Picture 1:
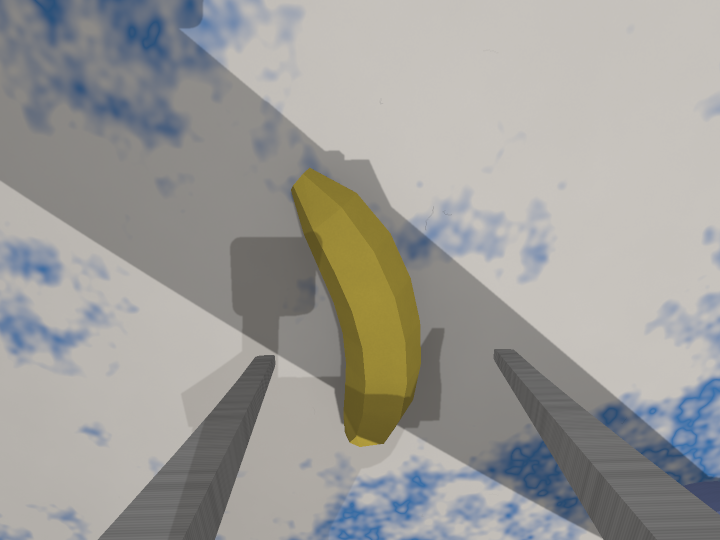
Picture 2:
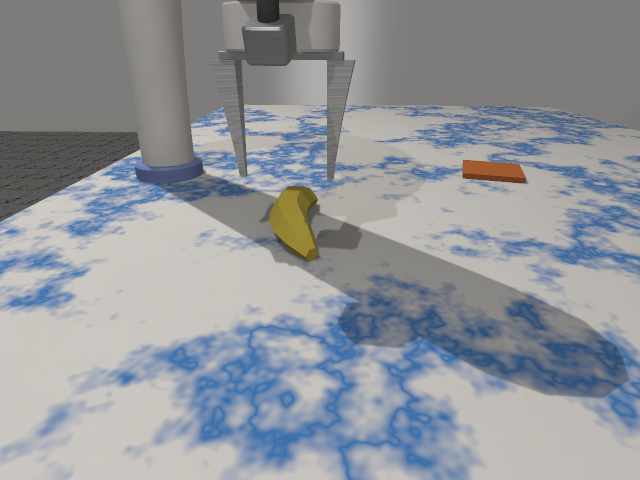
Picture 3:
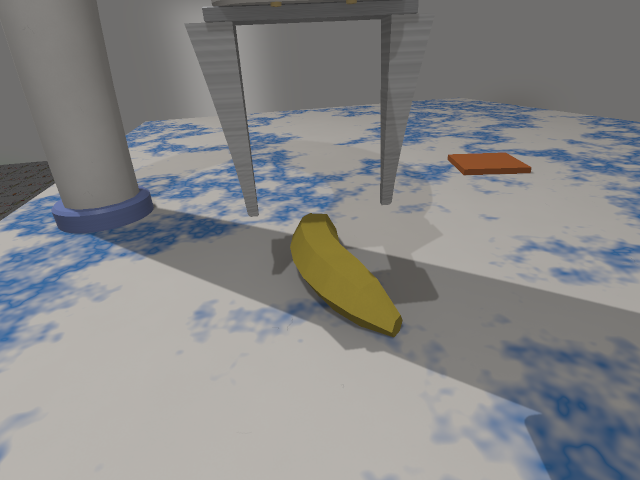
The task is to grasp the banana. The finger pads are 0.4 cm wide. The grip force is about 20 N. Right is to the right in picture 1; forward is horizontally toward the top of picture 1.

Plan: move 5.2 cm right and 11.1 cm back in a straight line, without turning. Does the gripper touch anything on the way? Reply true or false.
false
